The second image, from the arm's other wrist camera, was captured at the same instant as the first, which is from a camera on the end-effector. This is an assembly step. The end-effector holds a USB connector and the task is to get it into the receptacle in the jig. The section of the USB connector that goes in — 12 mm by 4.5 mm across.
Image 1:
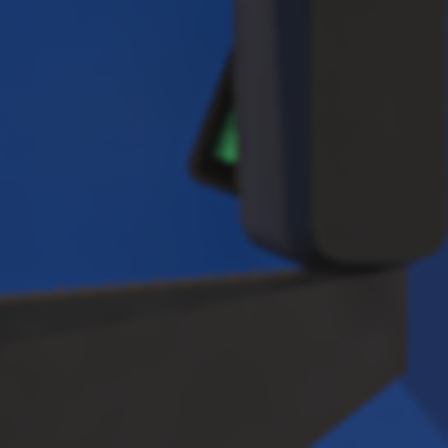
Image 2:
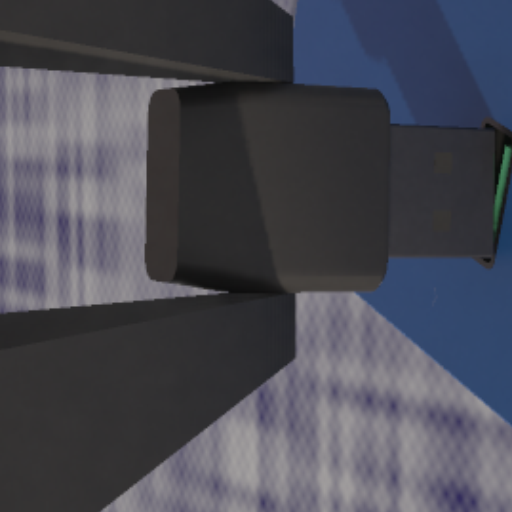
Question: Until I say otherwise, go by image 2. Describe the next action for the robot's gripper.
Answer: Swing the USB connector's rear end 3 degrees toward the bottom of the picture and 2 degrees nearer to the camera, pivoting on its tip. Roll it 21 degrees clockwise, as seen from its rear end. Then slide it straight in.
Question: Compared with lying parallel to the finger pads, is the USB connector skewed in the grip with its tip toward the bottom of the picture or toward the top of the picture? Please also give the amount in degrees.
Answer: Down, 2 degrees
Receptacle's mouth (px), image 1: (268, 90)
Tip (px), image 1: (270, 90)
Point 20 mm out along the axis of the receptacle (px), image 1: (321, 81)
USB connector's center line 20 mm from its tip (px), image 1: (336, 100)
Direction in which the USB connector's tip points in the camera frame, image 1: [-0.38, -0.03, 0.92]
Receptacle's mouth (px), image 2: (488, 193)
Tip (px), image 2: (483, 193)
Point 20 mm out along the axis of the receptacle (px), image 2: (296, 200)
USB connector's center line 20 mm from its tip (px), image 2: (287, 188)
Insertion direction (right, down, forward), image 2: [0.80, -0.03, 0.60]
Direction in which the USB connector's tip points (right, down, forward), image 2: [0.82, 0.02, 0.57]
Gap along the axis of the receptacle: 0.5 mm
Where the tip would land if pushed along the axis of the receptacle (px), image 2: (488, 193)
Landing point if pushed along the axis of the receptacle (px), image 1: (268, 90)
